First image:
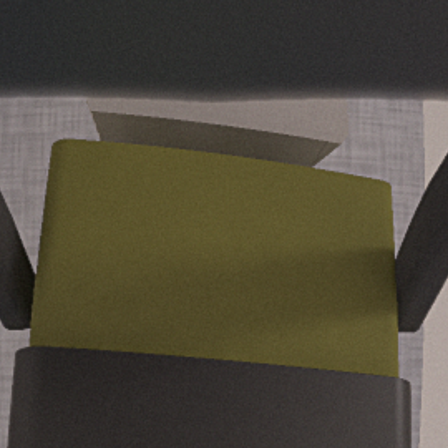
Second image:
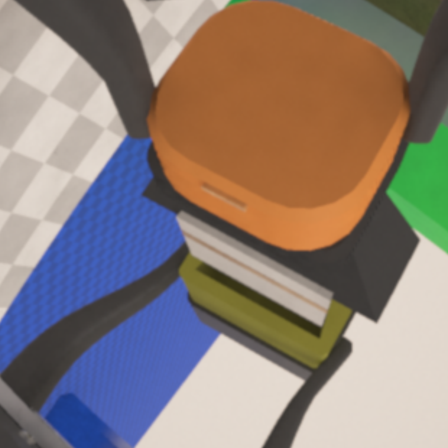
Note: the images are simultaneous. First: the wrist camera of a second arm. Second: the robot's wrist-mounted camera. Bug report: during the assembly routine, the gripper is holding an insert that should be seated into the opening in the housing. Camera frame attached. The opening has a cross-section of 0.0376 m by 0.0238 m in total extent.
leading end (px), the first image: (205, 163)
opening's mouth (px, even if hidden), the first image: (208, 209)
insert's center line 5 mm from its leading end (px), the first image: (206, 136)
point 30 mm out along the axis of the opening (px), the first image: (214, 49)
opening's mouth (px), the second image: (279, 265)
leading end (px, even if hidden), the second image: (278, 252)
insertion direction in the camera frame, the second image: [0.02, 0.26, 0.96]
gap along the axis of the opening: 8 mm
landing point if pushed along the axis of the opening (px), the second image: (278, 261)
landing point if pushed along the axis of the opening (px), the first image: (203, 211)
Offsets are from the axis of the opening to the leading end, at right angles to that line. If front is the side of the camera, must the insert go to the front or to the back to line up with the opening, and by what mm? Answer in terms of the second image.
To the front, 1 mm.
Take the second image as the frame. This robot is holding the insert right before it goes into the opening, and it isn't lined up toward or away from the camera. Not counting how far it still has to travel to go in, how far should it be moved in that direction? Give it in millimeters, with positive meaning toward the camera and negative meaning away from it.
+1 mm
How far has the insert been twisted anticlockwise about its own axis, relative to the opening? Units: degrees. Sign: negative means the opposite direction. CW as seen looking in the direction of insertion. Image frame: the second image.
0
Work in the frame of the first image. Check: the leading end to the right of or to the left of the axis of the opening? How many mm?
left, 1 mm
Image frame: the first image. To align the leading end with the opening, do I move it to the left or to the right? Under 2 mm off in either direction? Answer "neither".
neither
